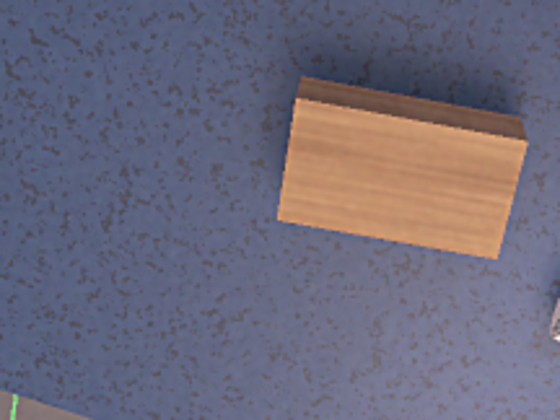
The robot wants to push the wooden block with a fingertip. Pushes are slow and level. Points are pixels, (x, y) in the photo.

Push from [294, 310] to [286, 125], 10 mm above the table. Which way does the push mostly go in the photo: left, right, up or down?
up

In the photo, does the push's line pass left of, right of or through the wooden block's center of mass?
Left of it

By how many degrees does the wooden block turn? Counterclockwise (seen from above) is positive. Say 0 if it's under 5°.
-41
